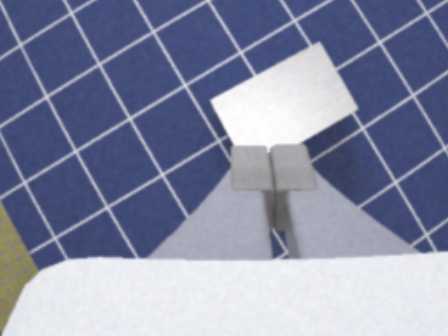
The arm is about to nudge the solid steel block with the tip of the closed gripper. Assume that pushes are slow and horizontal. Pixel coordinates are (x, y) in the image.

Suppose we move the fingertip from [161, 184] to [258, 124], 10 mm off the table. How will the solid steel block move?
It slides along with almost no turn.
